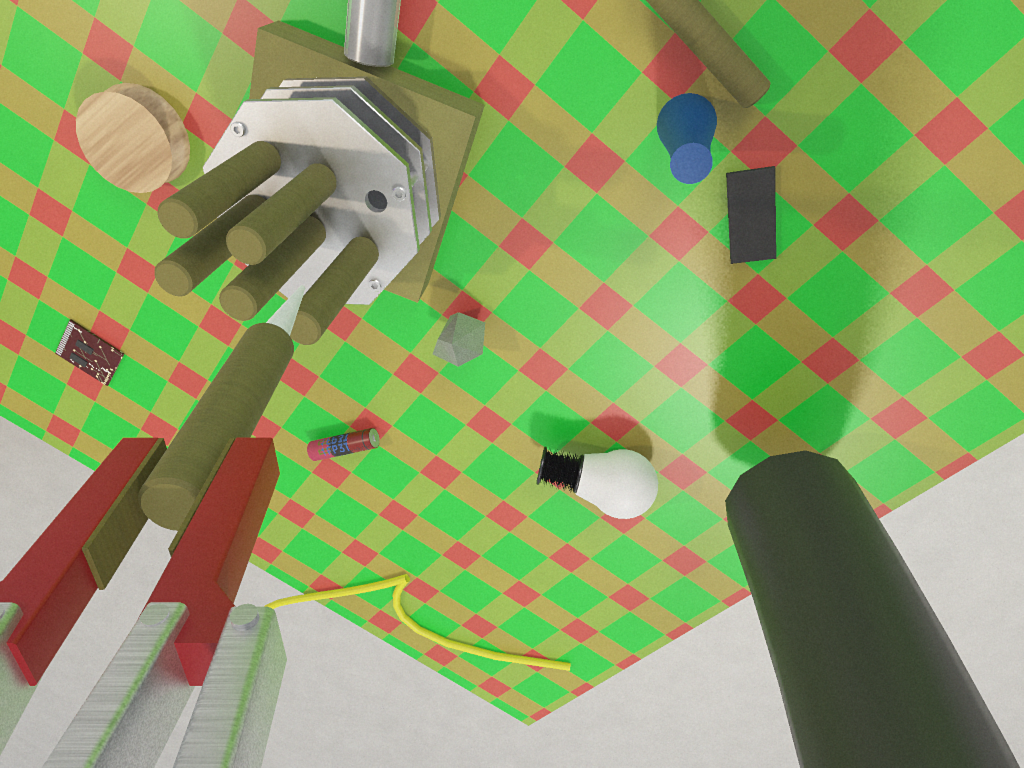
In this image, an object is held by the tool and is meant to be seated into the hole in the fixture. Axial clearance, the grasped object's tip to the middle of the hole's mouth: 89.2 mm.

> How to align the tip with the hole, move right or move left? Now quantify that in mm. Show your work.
Tip at (302, 287), hole at (376, 201)
Gap along the axis ≈ 89.2 mm
Pushed straight in, it lands at (380, 199)
Its miss has a component of 4.7 px right
Scale that way ≈ 2.13 px/mm
Offset = 4.7 / 2.13 = 2.2 mm
Final answer: 2.2 mm left
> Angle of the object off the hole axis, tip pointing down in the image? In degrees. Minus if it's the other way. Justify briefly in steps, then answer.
Tip at (302, 287)
50 mm back along its center line: (261, 357)
If it were straight, that would be at (235, 363)
The difference has a component of 6.9 px up in the image
At about 2.93 px/mm, that's 6.9 / 2.93 = 2.4 mm
Its back end leans asin(2.4 / 50) = 3° that way, so its tip points down in the image
Final answer: 3
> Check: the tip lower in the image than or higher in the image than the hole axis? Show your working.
Tip at (302, 287), hole at (376, 201)
Gap along the axis ≈ 89.2 mm
Pushed straight in, it lands at (380, 199)
Its miss has a component of 2.8 px up in the image
Scale that way ≈ 2.15 px/mm
Offset = 2.8 / 2.15 = 1.3 mm
Final answer: Higher
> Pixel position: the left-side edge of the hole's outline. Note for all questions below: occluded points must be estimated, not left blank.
(364, 200)
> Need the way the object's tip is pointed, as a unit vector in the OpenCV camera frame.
[0.00, -0.53, 0.85]
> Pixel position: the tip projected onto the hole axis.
(297, 290)
